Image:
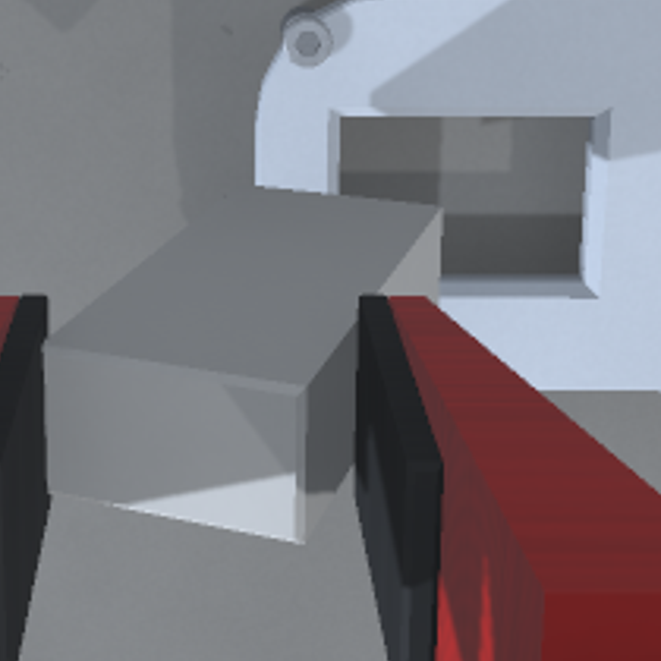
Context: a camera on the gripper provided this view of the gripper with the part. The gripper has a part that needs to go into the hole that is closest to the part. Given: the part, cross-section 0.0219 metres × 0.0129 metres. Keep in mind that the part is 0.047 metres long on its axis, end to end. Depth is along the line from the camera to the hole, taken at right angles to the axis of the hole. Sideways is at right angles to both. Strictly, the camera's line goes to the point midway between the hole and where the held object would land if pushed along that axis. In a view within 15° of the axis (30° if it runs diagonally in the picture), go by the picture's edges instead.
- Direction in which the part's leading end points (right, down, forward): [0.37, -0.23, 0.90]
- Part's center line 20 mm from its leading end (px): [278, 319]
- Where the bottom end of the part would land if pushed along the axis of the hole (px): [329, 216]
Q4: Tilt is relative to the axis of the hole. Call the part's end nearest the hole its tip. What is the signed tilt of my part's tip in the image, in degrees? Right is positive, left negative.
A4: 20°
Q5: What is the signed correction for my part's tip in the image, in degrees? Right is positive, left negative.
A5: -20°
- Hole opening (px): [465, 204]
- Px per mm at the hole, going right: 8.9
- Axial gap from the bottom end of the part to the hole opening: 12 mm
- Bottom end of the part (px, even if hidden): [338, 251]
